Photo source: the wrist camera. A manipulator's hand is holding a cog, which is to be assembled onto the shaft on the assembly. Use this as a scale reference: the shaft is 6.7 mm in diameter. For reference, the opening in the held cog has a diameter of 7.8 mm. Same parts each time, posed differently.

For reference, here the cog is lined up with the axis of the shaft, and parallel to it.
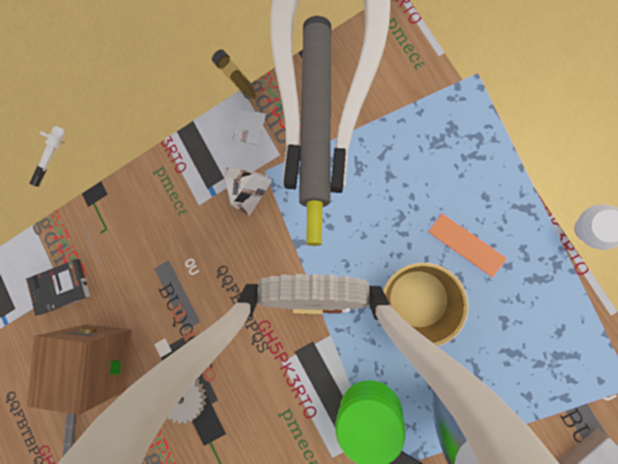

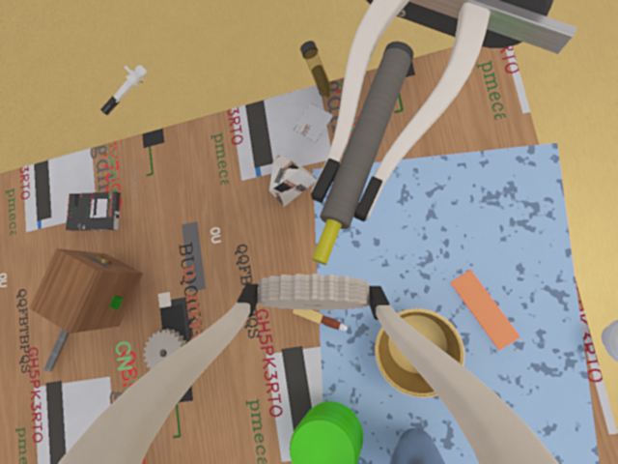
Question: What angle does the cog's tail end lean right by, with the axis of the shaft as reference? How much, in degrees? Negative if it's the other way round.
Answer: 20
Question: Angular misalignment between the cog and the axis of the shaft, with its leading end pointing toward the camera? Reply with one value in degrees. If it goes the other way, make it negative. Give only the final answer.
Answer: -1
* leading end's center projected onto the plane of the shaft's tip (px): (321, 262)
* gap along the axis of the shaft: 9.2 mm

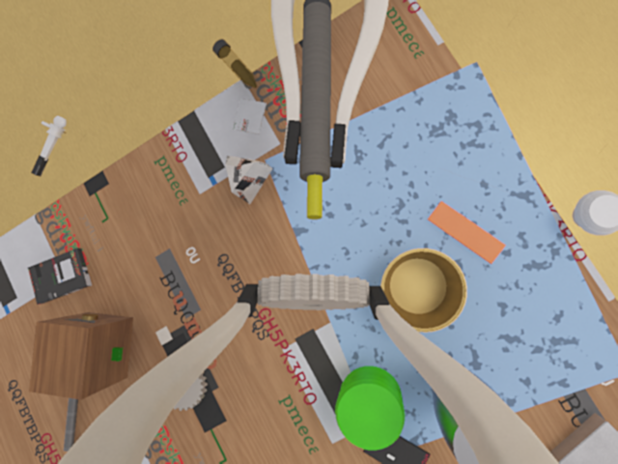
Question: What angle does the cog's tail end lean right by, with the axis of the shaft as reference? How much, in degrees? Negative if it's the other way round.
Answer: 0
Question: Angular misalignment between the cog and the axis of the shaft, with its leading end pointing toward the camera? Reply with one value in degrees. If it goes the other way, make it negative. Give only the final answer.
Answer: 0
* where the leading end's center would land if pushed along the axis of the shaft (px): (314, 217)
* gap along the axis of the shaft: 27.6 mm

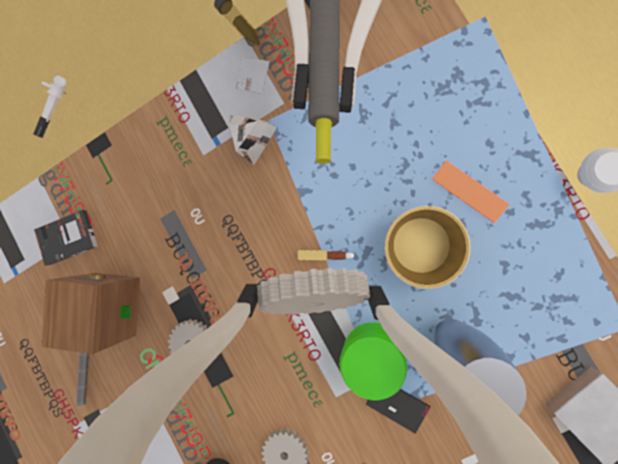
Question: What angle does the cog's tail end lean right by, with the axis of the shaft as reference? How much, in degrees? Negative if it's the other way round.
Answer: 7
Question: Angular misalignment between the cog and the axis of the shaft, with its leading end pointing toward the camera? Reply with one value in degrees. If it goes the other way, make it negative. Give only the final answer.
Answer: -8
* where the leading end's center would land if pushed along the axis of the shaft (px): (313, 163)
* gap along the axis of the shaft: 50.9 mm

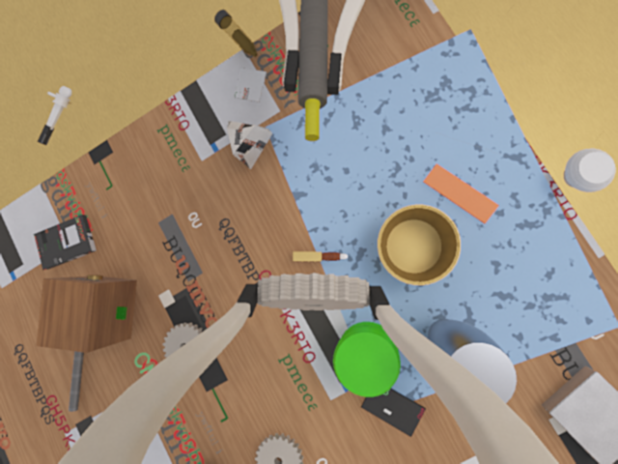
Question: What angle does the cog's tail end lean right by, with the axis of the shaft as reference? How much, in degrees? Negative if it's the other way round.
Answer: 0
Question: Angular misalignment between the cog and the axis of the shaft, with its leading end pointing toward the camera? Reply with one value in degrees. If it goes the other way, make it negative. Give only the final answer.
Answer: 0
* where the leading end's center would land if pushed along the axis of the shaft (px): (315, 138)
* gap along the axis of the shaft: 64.9 mm

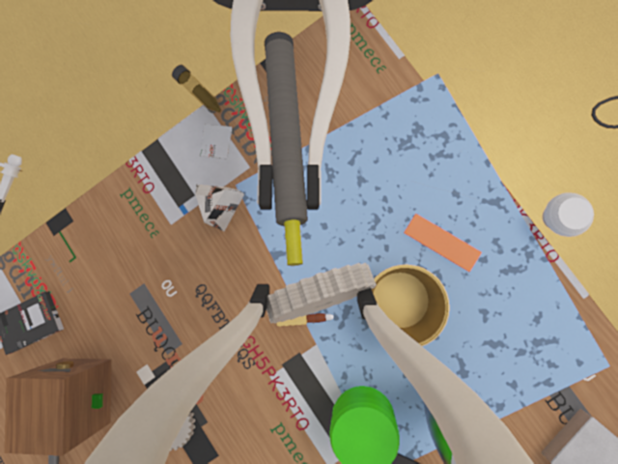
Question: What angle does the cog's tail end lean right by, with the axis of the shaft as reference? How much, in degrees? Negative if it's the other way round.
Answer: 14
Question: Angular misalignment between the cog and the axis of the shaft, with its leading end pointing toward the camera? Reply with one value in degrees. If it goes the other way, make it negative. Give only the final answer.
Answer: -1
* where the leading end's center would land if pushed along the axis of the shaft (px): (314, 262)
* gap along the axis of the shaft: 8.5 mm

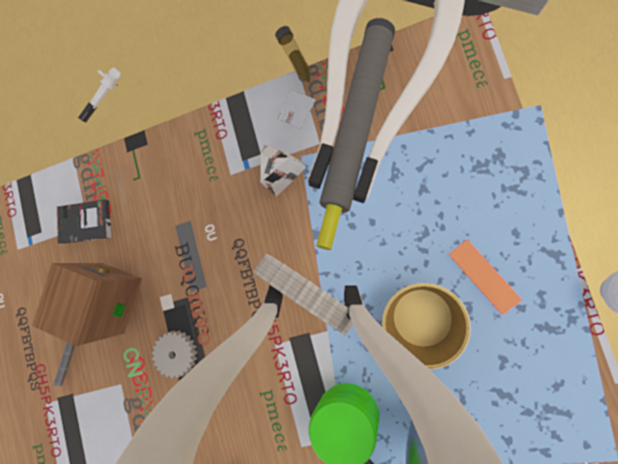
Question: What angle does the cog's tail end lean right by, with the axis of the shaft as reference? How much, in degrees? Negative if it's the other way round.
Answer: -19
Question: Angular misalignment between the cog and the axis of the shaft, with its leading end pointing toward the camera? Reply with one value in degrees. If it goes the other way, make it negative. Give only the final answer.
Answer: 4
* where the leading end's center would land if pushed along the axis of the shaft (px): (321, 246)
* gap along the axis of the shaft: 16.1 mm

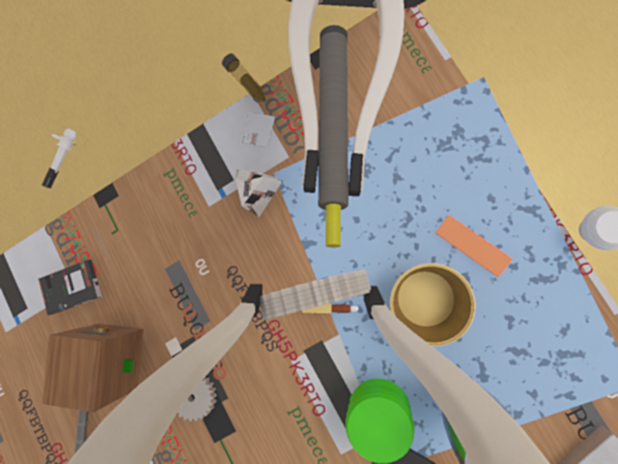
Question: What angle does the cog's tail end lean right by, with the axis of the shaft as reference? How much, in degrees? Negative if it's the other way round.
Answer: 15
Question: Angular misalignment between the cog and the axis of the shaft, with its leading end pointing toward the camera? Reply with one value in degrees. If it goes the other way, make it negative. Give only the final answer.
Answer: 6
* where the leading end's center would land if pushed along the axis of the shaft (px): (312, 241)
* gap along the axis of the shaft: 17.5 mm
